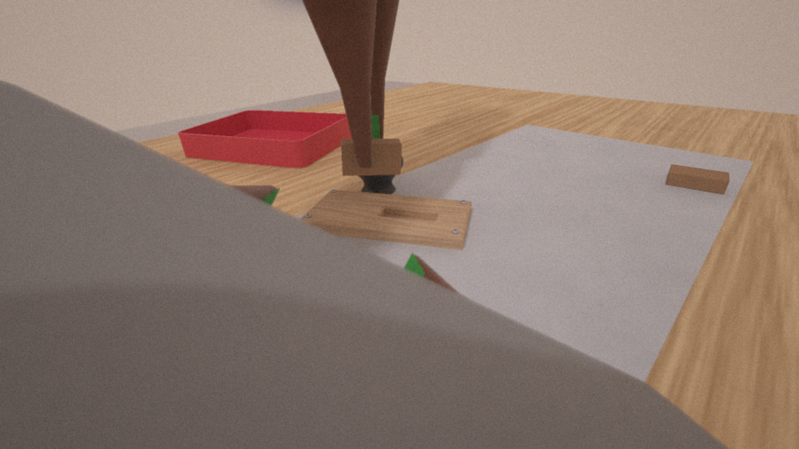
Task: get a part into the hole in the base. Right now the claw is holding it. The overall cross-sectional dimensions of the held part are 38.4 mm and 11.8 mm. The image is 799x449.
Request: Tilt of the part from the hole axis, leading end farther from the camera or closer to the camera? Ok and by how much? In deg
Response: farther, 1°
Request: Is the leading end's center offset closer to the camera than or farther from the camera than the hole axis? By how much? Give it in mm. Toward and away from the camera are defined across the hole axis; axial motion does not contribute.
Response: farther, 4.7 mm
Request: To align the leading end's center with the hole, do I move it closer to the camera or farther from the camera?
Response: closer
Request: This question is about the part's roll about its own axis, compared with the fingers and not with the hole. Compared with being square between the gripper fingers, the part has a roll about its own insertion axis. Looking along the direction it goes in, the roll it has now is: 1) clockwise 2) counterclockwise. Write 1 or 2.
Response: 2
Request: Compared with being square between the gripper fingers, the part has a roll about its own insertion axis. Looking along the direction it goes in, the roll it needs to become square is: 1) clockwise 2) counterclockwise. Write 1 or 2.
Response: 1
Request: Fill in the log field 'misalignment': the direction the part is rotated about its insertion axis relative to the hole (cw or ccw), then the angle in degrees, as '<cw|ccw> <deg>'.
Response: ccw 24
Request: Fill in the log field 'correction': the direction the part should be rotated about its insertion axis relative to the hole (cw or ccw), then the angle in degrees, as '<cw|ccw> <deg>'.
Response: cw 24
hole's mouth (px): (408, 213)
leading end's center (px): (371, 172)
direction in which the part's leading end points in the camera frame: [-0.03, 0.87, 0.49]
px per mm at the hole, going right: 1.4
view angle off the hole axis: 63°
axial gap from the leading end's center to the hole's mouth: 30.4 mm
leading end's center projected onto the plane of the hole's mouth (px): (374, 212)
